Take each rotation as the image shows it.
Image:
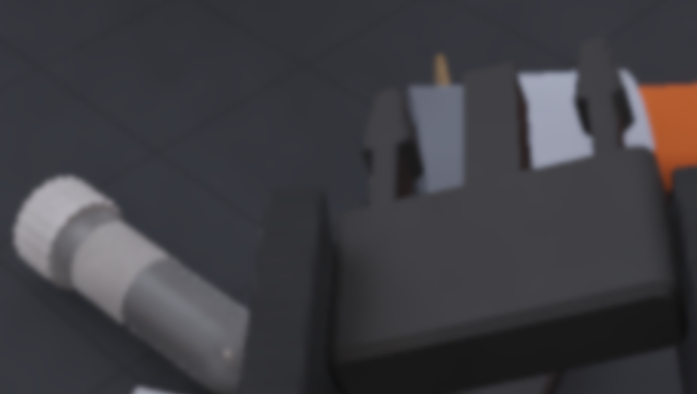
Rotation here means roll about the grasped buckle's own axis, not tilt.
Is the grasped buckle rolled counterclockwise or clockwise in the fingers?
counterclockwise
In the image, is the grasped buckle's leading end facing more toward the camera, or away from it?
away
